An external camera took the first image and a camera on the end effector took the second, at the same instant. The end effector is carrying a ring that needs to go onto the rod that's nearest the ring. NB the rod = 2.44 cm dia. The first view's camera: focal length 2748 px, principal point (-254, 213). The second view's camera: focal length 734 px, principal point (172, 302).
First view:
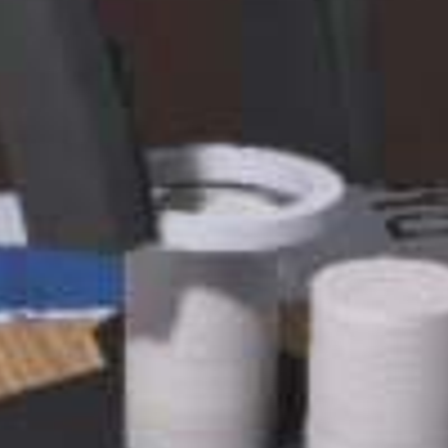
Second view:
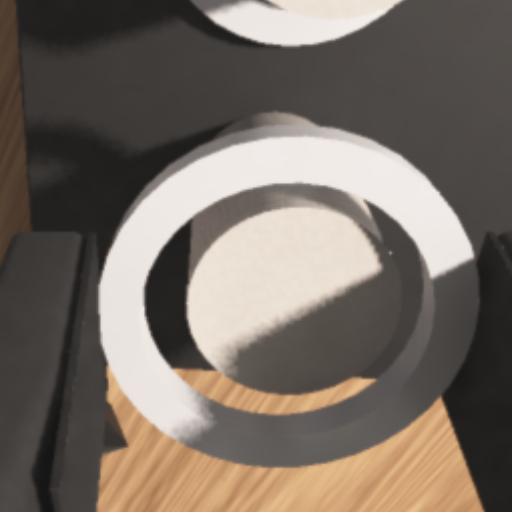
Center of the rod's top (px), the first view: (203, 212)
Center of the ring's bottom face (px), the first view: (213, 211)
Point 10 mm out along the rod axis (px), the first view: (204, 153)
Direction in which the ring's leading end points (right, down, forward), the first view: [0.04, 0.95, 0.32]
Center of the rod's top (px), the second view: (293, 307)
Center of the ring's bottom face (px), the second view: (281, 301)
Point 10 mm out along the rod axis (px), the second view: (302, 355)
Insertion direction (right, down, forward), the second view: [0.05, -0.48, 0.88]
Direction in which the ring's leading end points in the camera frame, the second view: [0.05, -0.48, 0.88]
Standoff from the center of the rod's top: 0.2 mm
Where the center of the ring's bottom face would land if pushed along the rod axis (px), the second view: (281, 301)
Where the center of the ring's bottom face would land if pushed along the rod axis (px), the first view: (213, 212)

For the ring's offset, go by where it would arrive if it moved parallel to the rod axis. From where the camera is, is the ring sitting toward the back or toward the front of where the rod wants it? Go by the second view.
front

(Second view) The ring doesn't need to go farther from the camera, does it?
Yes, it does.

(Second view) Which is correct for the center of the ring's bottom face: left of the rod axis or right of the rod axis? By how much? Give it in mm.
Left, 1.2 mm

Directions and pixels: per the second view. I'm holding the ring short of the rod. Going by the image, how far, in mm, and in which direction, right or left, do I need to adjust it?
1.2 mm, right

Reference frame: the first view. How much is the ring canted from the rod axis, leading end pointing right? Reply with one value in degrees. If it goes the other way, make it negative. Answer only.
0

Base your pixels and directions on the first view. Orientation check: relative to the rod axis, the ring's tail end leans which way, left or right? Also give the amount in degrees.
0°
